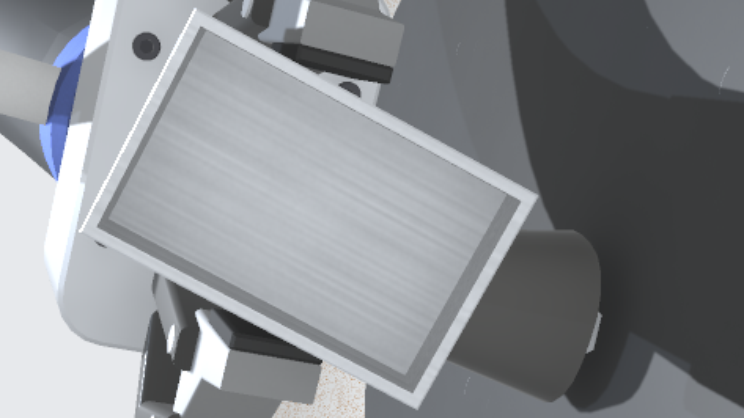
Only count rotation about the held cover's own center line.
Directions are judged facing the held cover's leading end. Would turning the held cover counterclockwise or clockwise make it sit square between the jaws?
counterclockwise
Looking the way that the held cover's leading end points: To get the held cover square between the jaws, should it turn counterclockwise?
no
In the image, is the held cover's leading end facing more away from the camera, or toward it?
toward
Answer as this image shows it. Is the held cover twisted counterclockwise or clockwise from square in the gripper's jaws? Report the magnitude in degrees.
15° clockwise
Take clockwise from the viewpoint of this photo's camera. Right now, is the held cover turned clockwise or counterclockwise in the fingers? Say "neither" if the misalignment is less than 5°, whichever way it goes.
clockwise
